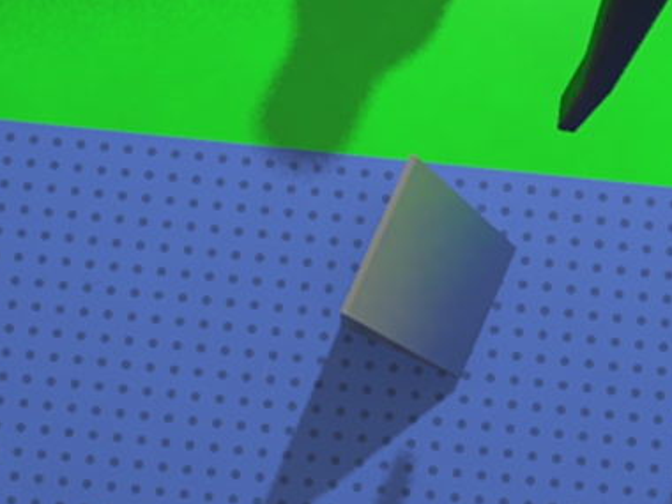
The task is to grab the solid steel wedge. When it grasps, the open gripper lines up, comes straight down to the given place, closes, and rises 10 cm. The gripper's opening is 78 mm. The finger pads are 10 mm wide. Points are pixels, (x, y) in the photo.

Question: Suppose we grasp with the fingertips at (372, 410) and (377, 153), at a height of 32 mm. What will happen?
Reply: It slips out as the fingers close.
